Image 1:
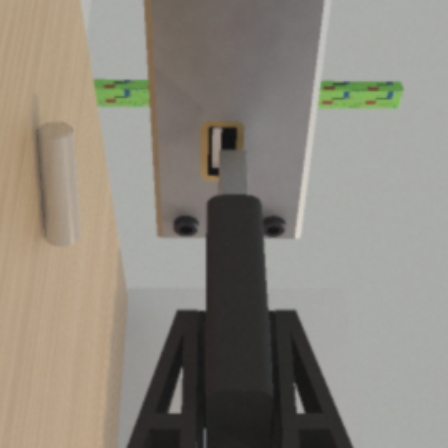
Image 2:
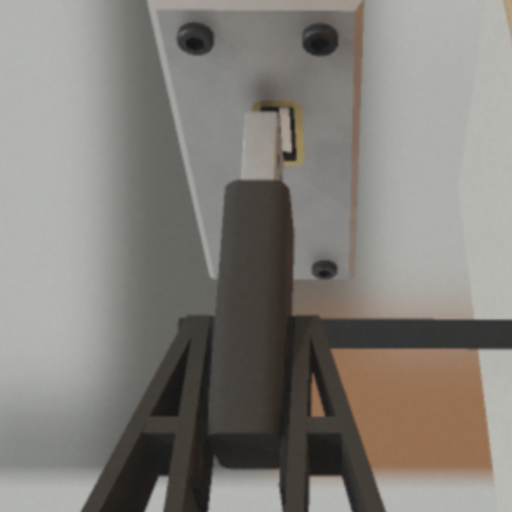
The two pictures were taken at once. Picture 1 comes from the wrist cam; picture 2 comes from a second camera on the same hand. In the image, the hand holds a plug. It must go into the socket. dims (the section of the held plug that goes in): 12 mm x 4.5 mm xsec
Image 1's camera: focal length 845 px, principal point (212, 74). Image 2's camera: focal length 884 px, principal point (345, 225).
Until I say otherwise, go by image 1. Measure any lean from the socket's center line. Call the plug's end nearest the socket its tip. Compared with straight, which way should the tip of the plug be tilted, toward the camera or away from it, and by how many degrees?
Toward the camera, 5°
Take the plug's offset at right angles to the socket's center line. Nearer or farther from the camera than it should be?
farther
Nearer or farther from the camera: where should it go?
nearer
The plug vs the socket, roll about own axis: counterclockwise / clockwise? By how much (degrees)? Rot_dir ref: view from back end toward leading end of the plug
1° counterclockwise
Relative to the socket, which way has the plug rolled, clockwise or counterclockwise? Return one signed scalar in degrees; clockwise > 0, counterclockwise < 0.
-1
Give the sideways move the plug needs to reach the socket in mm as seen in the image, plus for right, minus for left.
-2 mm
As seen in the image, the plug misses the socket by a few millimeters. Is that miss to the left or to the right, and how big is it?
To the right, 2 mm
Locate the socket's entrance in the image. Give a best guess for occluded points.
(222, 151)
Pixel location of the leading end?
(232, 175)
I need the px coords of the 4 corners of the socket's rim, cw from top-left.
(208, 126), (237, 126), (235, 176), (207, 176)
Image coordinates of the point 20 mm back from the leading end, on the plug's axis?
(234, 270)
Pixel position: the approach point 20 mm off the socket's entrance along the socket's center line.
(223, 251)
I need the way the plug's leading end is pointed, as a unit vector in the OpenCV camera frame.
[0.00, -0.61, 0.80]
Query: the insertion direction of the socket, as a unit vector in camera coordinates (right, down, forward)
[0.00, -0.68, 0.74]
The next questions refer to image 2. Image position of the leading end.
(265, 136)
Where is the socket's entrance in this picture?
(279, 134)
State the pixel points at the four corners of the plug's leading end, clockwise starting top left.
(245, 110), (278, 110), (283, 159), (253, 159)
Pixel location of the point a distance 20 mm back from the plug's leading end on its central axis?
(258, 263)
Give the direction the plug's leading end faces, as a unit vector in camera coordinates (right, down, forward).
[0.00, -0.87, 0.49]
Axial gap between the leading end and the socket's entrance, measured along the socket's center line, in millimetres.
3 mm
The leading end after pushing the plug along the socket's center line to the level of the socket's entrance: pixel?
(266, 121)
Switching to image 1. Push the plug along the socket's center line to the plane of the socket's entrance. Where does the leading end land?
(231, 163)
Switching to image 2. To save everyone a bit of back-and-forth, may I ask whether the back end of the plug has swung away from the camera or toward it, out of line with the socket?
Away
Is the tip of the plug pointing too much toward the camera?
Yes
